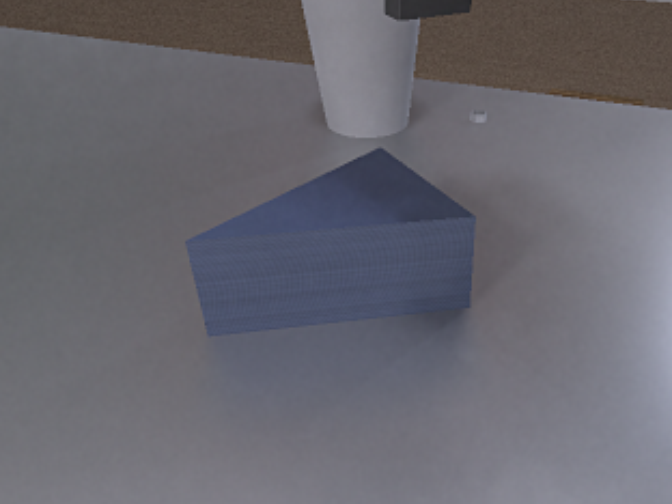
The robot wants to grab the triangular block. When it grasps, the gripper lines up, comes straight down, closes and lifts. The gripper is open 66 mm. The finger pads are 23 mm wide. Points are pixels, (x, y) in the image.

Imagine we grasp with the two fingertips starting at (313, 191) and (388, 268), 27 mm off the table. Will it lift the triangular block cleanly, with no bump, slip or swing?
Yes
